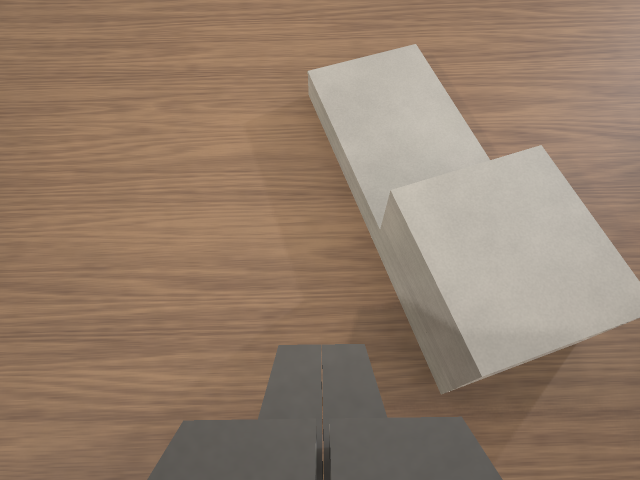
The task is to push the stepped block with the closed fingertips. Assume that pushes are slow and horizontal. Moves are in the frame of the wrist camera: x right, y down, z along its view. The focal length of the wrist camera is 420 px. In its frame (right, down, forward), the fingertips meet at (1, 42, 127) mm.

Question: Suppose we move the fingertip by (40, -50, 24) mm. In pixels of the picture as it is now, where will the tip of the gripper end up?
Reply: (433, 217)

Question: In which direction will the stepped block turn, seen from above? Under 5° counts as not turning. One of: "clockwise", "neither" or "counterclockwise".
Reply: neither
